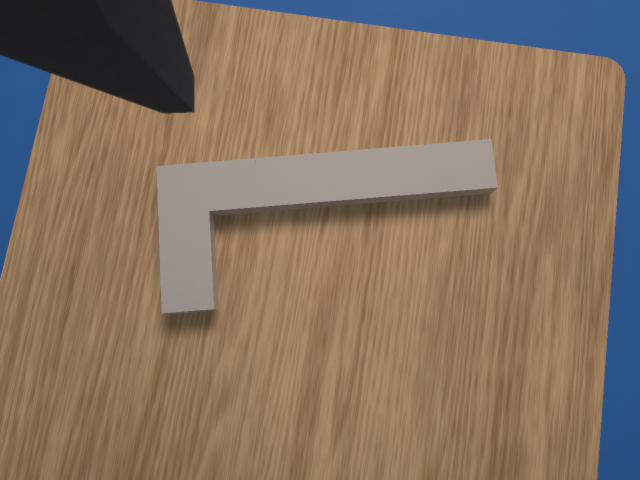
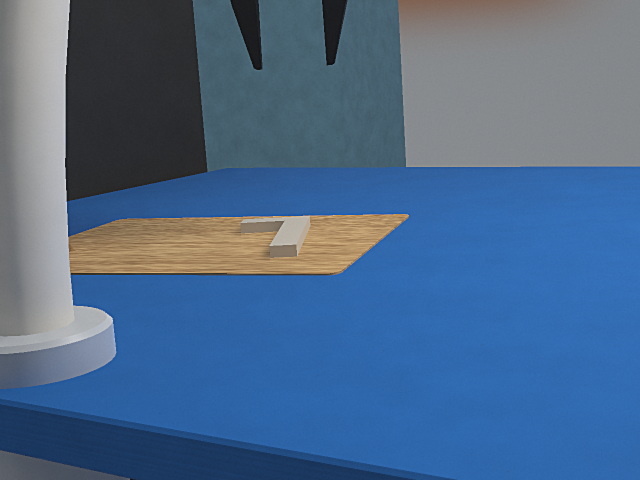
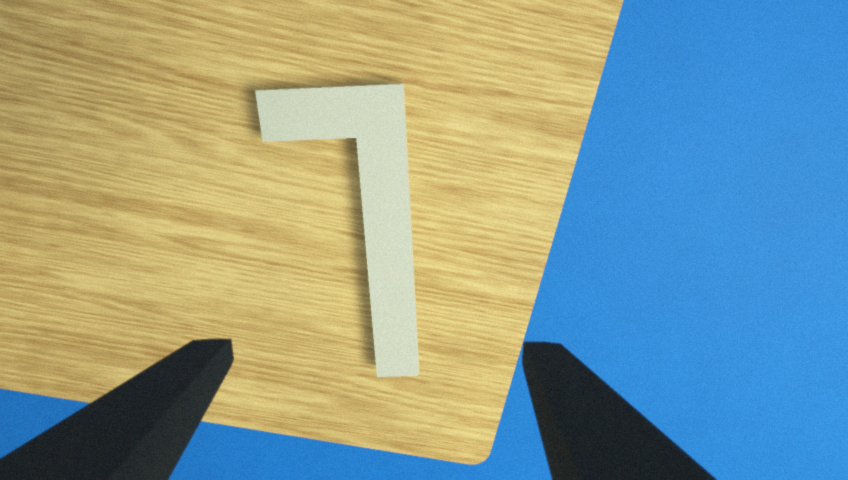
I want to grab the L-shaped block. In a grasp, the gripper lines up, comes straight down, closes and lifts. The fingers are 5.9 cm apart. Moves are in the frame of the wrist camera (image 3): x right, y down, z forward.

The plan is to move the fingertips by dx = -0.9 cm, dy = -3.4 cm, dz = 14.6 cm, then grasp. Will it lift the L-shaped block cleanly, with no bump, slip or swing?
Yes.

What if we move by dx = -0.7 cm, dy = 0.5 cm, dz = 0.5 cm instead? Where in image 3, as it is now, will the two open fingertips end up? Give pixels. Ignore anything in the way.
[209, 369] and [484, 371]

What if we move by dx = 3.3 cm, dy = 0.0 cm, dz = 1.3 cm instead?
[399, 336] and [658, 338]
